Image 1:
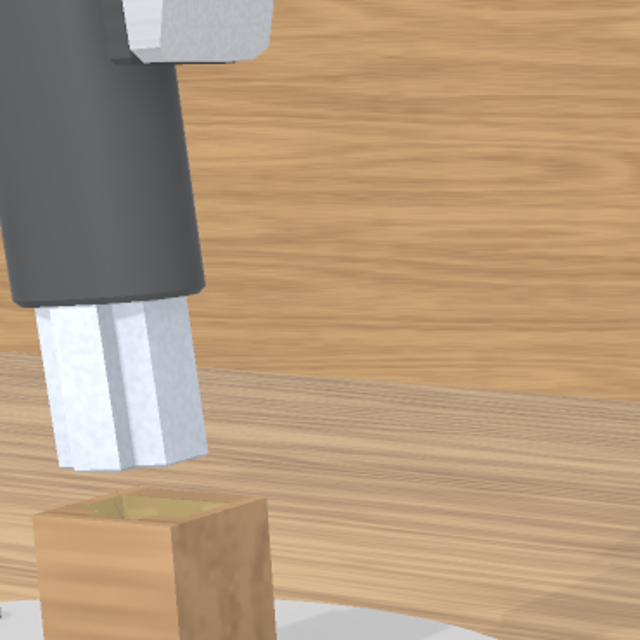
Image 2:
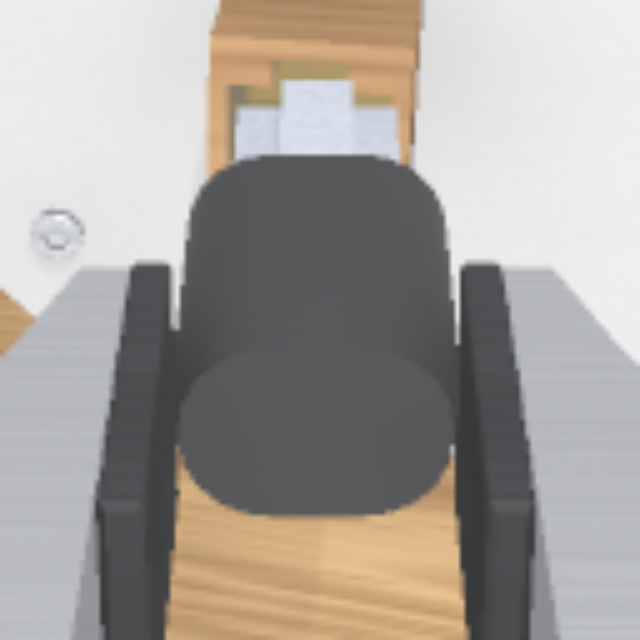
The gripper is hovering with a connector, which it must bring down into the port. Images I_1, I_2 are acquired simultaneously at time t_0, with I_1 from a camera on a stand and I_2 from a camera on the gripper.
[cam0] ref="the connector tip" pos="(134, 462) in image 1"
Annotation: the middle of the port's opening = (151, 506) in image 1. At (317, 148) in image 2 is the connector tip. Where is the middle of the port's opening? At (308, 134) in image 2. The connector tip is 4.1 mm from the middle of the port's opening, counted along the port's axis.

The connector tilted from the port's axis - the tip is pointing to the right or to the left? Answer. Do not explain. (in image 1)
Right
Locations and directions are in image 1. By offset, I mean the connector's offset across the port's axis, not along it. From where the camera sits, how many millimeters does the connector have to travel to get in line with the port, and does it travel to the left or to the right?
1 mm, to the right
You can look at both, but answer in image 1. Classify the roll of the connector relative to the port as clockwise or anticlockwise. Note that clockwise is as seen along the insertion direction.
Anticlockwise
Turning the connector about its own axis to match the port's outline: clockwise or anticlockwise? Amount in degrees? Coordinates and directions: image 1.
Clockwise, 2°
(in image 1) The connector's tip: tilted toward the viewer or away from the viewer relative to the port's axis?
Toward
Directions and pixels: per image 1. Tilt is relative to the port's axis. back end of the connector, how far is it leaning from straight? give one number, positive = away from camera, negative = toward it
+3°
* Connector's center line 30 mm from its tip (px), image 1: (85, 130)
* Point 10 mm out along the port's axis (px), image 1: (142, 399)
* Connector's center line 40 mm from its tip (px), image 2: (316, 406)
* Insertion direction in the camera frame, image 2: [0.08, -0.48, 0.88]
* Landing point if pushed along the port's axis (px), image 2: (321, 127)
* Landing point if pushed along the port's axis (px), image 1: (138, 506)
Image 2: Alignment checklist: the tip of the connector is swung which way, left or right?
left
